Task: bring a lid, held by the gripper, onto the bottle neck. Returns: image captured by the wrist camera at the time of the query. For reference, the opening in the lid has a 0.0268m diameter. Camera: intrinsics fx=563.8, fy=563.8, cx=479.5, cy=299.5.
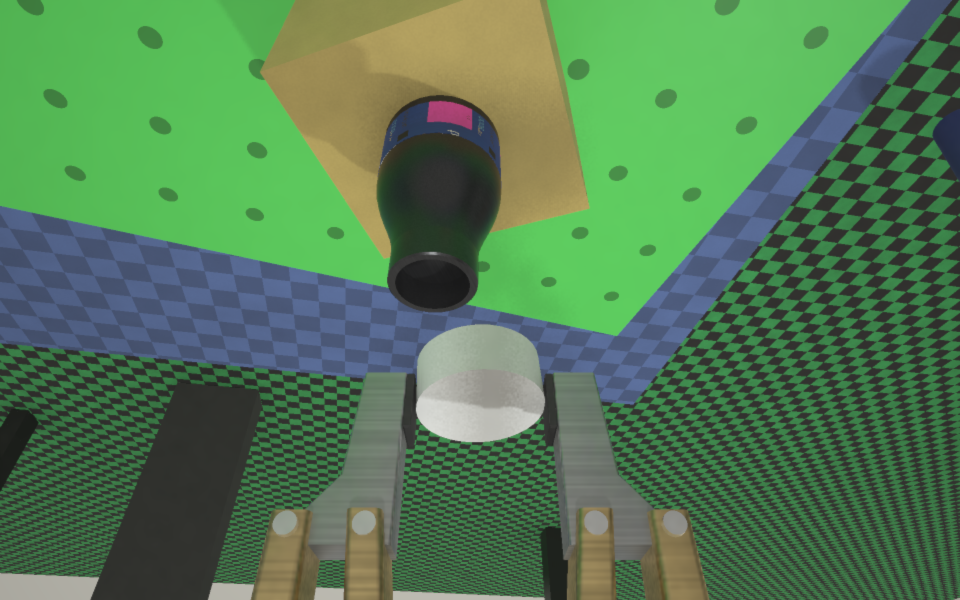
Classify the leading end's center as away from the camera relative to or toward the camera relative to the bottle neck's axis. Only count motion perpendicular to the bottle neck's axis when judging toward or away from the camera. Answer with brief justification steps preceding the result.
Leading end at [477, 363], bottle neck at [432, 285]
Gap along the axis ≈ 27.9 mm
Pushed straight on, it lands at [478, 281]
Its miss has a component of 5.5 px toward the camera
Scale that way ≈ 2.33 px/mm
Offset = 5.5 / 2.33 = 2.4 mm
Answer: Toward

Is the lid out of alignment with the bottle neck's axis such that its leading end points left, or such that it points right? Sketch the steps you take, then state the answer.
Leading end at [477, 363]
10 mm back along its center line: [480, 397]
If it were straight, that would be at [477, 398]
The difference has a component of 2.2 px right
At about 4.16 px/mm, that's 2.2 / 4.16 = 0.5 mm
Its back end leans asin(0.5 / 10) = 3° that way, so its leading end points left
Answer: Left

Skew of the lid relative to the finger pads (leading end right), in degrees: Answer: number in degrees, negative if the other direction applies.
-3

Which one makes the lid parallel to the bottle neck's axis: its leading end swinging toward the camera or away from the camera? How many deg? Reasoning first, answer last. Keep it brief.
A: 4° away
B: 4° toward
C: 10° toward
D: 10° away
If it were straight, the lid would be seen about 56° from end-on
It's seen about 52° from end-on
Its back end leans 56 - 52 = 4° toward the camera, so its leading end points away from the camera
Answer: B

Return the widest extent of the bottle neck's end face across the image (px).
87

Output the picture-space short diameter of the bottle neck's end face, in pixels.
57

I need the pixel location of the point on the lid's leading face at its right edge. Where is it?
[537, 363]

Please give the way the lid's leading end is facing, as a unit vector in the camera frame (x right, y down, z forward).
[-0.06, -0.71, 0.70]
